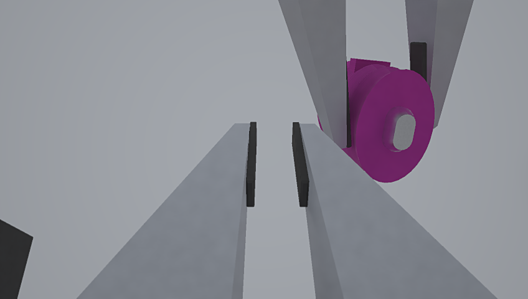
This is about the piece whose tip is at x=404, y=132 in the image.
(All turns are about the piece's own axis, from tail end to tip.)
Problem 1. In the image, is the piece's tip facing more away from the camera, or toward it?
Toward
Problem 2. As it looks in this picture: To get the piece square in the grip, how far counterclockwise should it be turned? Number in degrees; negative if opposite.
13.2
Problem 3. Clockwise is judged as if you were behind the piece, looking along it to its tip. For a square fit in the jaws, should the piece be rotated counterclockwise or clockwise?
Clockwise
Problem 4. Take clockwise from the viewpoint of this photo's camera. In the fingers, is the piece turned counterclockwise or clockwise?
Clockwise
